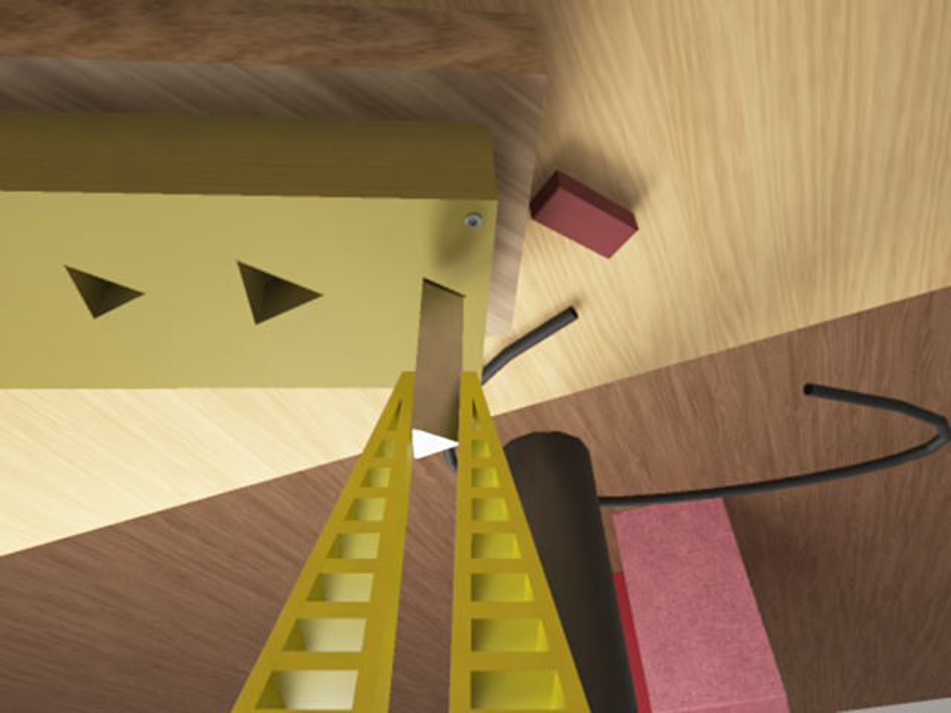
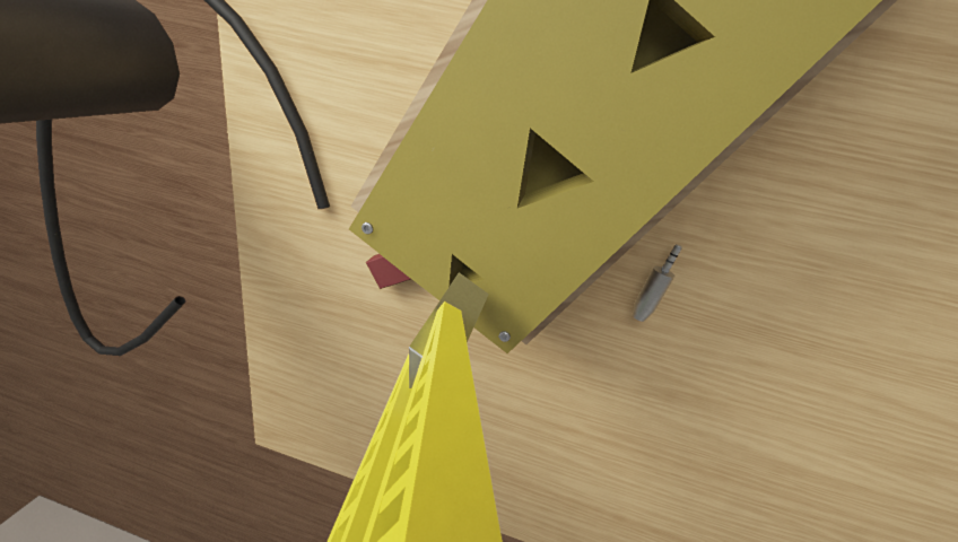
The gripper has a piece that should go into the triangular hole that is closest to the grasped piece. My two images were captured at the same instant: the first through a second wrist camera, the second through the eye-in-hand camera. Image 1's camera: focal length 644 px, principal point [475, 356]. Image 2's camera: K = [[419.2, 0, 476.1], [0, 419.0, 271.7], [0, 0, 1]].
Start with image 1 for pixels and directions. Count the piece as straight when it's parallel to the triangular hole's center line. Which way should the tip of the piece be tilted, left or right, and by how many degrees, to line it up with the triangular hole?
Left, 2 degrees

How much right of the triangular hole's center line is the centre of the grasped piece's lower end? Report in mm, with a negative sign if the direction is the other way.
0

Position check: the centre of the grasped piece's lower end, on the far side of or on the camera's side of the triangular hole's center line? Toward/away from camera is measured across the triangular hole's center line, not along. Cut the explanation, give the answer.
Camera's side

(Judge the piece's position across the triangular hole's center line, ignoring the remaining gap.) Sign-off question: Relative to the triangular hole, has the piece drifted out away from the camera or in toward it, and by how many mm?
In toward the camera, 5 mm

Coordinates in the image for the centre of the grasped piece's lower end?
[437, 297]

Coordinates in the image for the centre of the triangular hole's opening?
[437, 296]

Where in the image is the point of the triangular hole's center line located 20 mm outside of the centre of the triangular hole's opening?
[438, 351]

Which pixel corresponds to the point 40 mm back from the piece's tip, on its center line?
[430, 424]

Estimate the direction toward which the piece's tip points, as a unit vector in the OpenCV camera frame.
[0.00, -0.75, 0.66]

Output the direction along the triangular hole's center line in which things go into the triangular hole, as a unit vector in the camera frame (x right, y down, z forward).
[-0.04, -0.75, 0.66]

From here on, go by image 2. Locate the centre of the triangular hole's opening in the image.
[461, 274]

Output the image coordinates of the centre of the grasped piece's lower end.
[468, 290]

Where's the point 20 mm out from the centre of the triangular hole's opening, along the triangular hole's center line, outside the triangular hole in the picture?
[443, 302]

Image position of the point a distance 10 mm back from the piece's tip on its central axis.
[460, 303]

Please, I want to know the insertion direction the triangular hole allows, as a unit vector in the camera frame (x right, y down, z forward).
[0.24, -0.41, 0.88]

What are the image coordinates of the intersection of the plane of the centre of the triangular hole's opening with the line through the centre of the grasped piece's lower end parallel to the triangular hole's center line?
[472, 282]

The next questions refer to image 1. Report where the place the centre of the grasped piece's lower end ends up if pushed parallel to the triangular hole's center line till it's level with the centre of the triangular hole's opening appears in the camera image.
[437, 283]

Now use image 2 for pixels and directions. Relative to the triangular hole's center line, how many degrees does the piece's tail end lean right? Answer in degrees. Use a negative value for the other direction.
+1
